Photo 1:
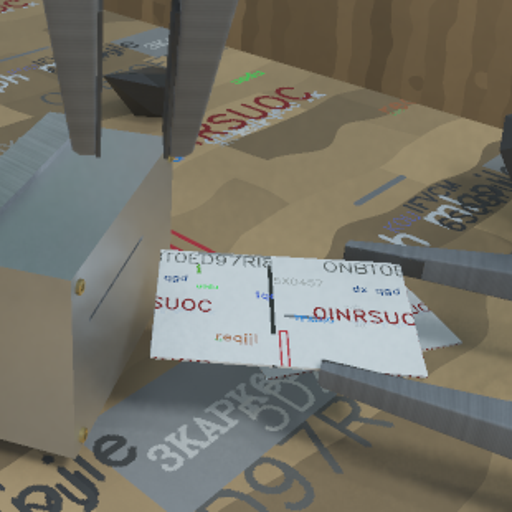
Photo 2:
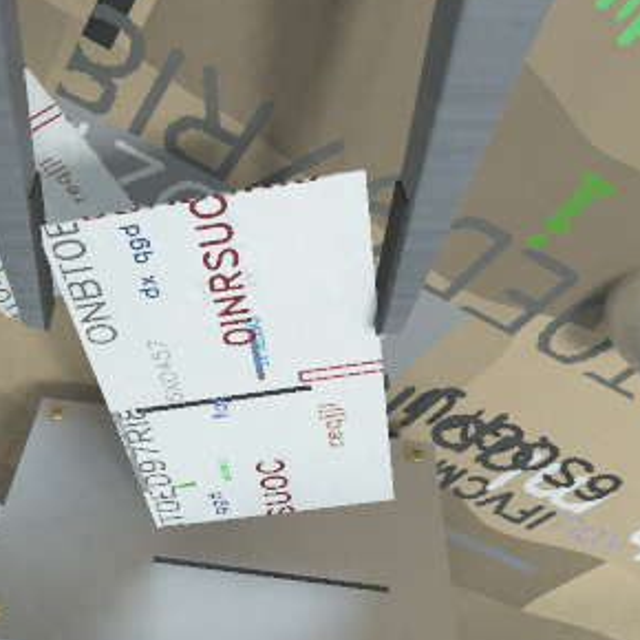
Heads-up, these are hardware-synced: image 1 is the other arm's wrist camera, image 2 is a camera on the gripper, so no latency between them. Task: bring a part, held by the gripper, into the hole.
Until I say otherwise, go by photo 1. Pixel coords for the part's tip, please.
[155, 299]
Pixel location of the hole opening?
[118, 275]
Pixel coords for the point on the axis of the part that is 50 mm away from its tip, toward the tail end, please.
[303, 309]
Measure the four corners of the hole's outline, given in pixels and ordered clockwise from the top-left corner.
[141, 236], [141, 239], [90, 320], [90, 316]
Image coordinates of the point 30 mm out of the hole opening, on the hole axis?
[202, 291]
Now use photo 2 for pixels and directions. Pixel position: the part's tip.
[273, 512]
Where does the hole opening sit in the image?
[269, 574]
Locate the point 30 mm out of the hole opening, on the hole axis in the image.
[281, 498]
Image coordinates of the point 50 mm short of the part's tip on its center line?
[234, 357]
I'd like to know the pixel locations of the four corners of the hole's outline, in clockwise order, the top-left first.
[157, 556], [385, 586], [385, 592], [155, 562]
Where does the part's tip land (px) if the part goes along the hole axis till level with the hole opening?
[268, 545]
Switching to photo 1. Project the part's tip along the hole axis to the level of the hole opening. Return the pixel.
[118, 292]
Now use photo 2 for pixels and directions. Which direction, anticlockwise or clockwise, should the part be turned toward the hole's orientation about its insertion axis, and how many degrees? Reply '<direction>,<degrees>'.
clockwise,7
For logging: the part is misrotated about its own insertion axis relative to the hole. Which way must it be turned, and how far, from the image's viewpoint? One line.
clockwise 7 degrees
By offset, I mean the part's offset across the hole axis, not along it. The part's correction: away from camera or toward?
Toward the camera.
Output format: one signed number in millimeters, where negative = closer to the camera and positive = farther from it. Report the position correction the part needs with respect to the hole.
-7.4
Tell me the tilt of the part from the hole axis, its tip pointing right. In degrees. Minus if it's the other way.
+13
